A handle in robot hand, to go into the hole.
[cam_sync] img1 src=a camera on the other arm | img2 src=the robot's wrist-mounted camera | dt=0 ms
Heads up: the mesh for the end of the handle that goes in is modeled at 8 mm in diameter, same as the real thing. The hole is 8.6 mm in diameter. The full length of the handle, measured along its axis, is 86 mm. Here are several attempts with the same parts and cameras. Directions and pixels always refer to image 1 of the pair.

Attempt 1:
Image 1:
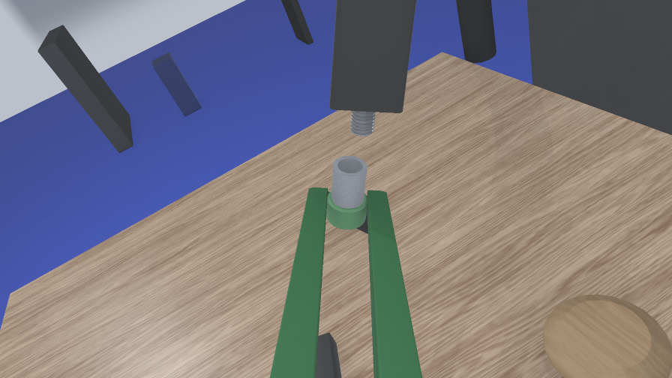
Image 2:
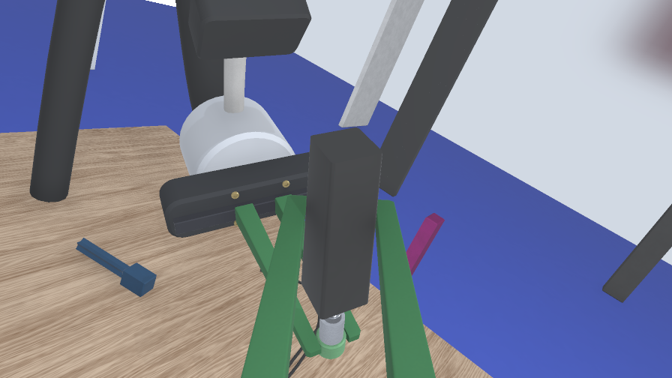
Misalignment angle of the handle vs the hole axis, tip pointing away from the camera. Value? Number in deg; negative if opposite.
0
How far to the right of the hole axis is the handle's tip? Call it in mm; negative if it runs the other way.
2.9
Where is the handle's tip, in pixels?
(361, 130)

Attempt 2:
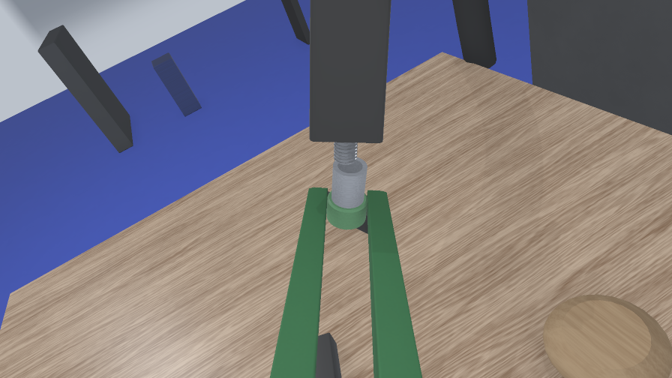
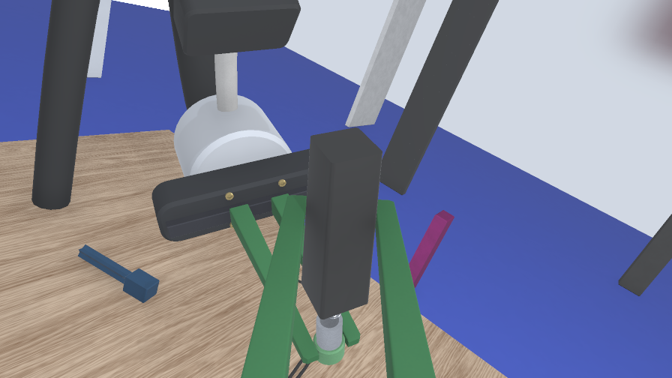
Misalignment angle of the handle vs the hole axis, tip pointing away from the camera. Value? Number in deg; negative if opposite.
-1
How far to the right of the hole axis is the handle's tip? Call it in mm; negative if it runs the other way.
-1.8
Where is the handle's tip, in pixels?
(345, 158)

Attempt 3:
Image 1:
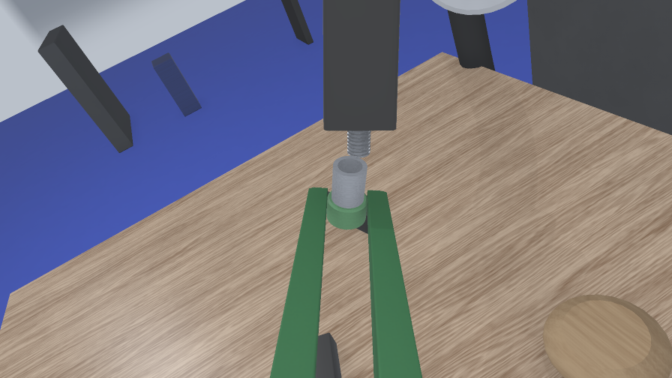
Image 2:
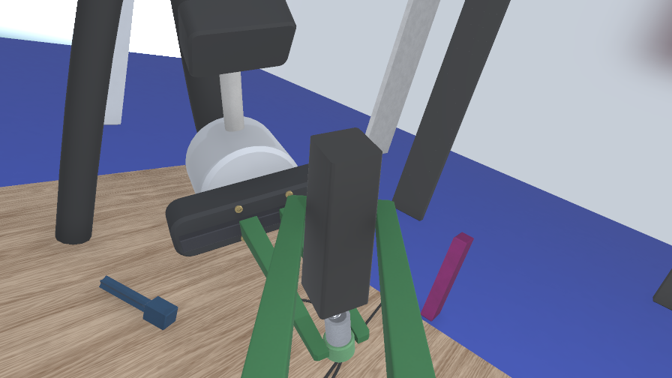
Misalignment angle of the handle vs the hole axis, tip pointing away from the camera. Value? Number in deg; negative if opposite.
-7
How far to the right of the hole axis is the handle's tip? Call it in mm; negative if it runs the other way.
2.5
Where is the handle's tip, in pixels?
(358, 152)

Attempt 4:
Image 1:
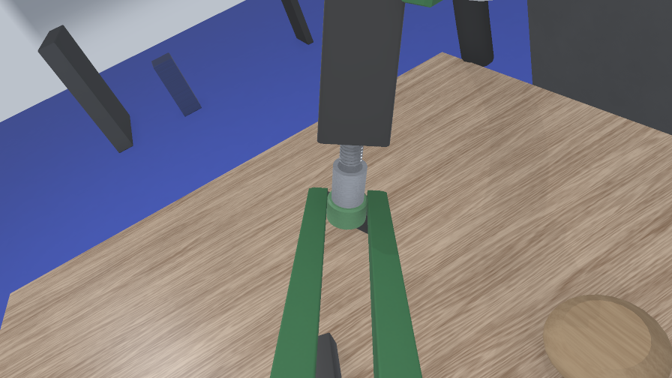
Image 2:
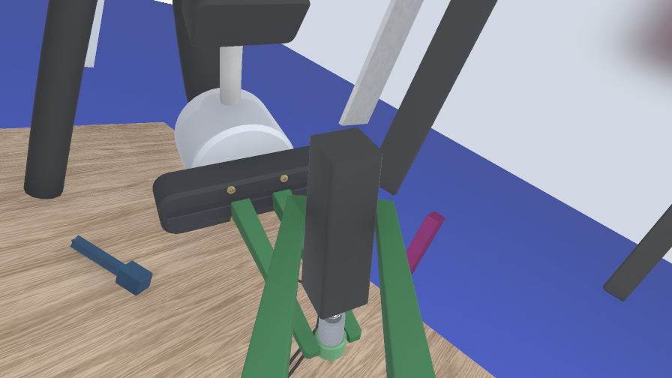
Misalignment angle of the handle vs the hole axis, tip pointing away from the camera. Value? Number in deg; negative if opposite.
0
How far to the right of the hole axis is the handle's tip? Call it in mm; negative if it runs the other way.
0.0
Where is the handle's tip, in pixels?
(350, 160)
